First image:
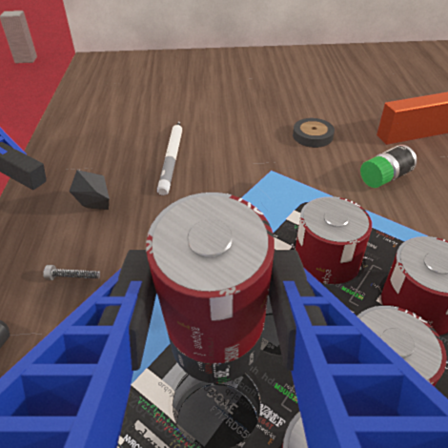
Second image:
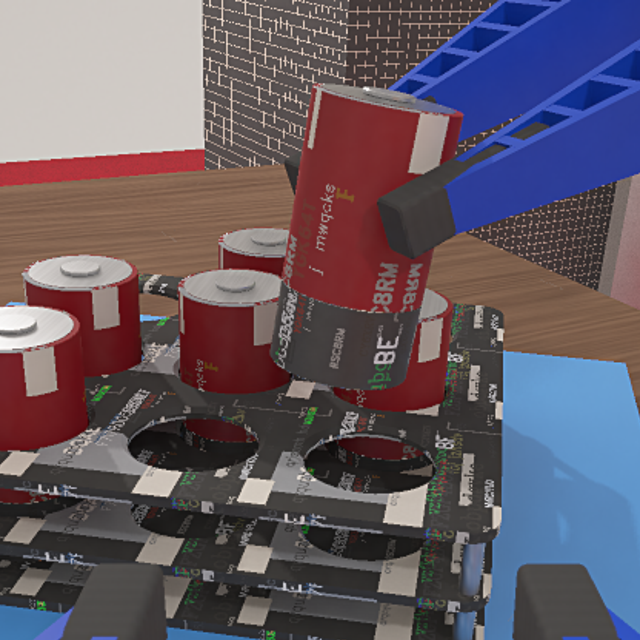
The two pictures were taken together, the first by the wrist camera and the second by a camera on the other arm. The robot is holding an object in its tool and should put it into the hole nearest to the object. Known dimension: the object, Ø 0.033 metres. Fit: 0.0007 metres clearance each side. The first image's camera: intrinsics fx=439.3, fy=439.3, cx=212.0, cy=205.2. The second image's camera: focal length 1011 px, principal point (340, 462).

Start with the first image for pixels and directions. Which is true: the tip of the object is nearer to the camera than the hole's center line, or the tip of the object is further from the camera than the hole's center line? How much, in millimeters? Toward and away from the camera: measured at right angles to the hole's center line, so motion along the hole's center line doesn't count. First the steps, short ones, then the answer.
The first image: lower end at (216, 337), hole at (216, 400)
The second image: lower end at (338, 364), hole at (370, 456)
Let g be the gap along the axis, d the offset away from the first image's camera, and s the offset to the right in the first image
s ≈ 0.9 mm
In the first image it looks 21.0 mm out along the axis: 0.41 g + 0.91 d - 0.01 s = 21.0
In the second image it looks 21.4 mm out along the axis: 0.88 g - 0.27 d + 0.39 s = 21.4
Solving: g = 27.2 mm, d = 10.8 mm
Final answer: Further, 10.8 mm

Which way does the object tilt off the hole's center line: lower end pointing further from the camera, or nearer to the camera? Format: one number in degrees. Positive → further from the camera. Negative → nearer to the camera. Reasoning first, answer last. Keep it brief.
If it were straight, the object would be seen about 32° from end-on
It's seen about 23° from end-on
Its top leans 32 - 23 = 9° nearer to the camera, so its lower end points further from the camera
Final answer: 9

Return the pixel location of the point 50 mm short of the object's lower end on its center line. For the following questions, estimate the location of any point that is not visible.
(211, 262)

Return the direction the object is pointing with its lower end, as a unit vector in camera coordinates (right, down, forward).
[0.03, 0.64, 0.77]

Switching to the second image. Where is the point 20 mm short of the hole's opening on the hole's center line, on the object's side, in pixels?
(375, 385)

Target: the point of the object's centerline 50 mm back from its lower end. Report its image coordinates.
(378, 150)

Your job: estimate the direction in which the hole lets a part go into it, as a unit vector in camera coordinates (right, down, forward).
[-0.05, 0.88, 0.48]

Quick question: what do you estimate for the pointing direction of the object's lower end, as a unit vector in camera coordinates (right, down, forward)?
[-0.18, 0.89, 0.41]

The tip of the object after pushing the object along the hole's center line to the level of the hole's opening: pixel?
(332, 464)

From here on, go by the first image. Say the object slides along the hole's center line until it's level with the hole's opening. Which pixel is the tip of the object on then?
(217, 374)

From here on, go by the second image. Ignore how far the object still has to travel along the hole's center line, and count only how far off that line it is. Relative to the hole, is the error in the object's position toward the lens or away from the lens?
Toward the lens

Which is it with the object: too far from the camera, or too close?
Too close to the camera, 5.2 mm.
